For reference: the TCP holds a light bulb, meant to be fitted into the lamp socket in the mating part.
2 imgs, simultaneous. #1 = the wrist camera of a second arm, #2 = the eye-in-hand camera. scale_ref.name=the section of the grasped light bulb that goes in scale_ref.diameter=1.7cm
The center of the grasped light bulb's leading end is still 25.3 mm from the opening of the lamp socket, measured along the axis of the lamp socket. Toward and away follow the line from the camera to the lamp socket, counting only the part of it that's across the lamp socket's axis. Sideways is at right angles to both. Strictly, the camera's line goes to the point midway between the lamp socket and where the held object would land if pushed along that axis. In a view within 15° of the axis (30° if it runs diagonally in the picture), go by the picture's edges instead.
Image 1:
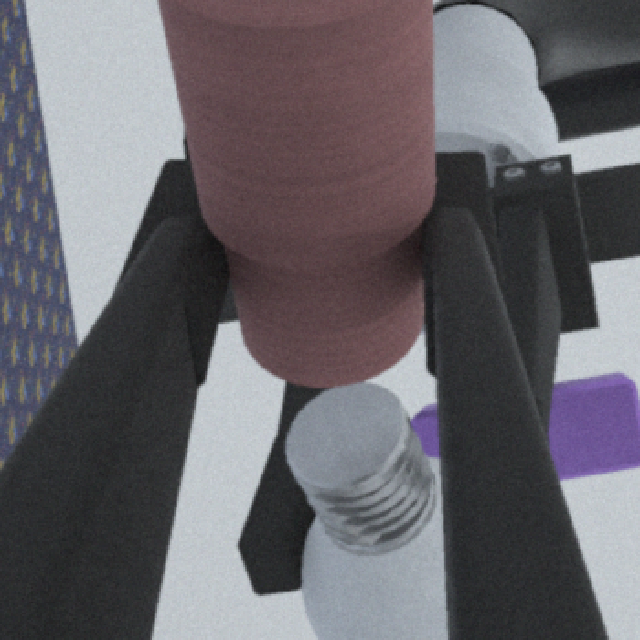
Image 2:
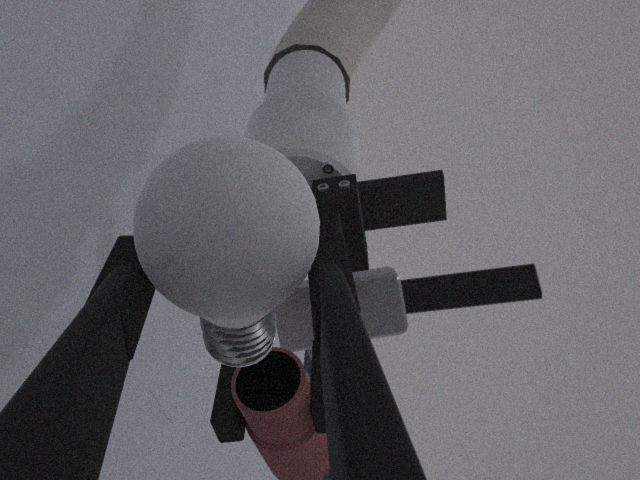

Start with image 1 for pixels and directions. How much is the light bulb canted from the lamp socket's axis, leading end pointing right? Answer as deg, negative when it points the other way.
-12

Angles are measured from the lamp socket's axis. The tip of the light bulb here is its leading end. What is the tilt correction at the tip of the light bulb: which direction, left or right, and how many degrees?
Right, 12°

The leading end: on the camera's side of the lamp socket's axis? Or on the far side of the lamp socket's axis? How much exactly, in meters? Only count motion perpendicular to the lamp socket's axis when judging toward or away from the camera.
far side, 0.0026 m
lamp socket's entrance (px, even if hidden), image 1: (333, 315)
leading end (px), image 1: (345, 431)
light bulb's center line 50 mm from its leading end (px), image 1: (431, 607)
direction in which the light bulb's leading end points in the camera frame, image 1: [-0.18, -0.71, -0.68]
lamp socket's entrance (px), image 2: (267, 379)
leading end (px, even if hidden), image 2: (240, 337)
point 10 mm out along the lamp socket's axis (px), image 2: (258, 360)
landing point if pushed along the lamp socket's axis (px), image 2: (266, 389)
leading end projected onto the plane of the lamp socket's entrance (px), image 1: (331, 298)

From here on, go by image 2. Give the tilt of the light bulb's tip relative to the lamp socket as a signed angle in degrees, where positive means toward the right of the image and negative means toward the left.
-11°

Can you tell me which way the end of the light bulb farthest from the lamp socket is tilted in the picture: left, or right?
Right
